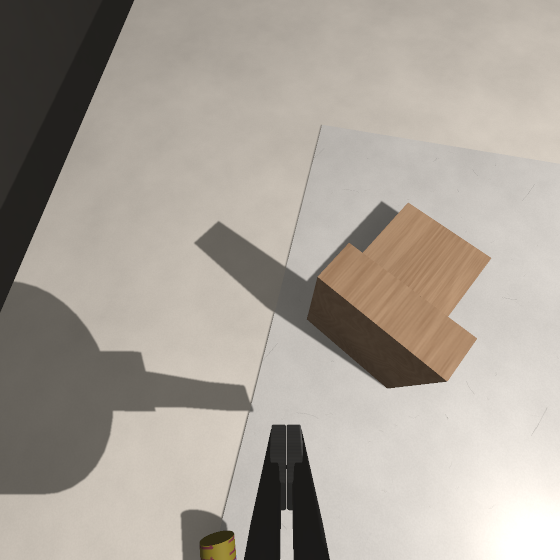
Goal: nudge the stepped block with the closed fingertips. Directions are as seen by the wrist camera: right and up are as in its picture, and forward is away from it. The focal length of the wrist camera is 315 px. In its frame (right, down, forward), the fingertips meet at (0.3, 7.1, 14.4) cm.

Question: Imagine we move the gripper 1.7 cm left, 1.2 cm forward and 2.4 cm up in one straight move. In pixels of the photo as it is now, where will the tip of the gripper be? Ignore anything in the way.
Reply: (251, 376)

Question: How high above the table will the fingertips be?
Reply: 2.5 cm

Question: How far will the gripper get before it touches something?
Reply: All the way
